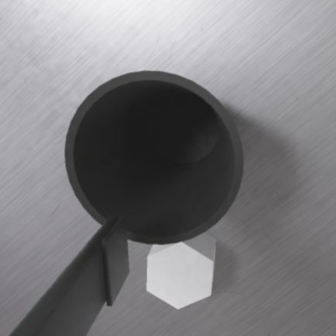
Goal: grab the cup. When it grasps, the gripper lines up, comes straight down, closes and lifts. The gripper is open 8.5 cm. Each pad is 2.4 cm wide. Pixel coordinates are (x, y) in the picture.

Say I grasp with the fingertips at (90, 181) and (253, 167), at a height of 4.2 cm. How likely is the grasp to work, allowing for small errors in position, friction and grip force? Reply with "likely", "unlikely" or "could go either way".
likely
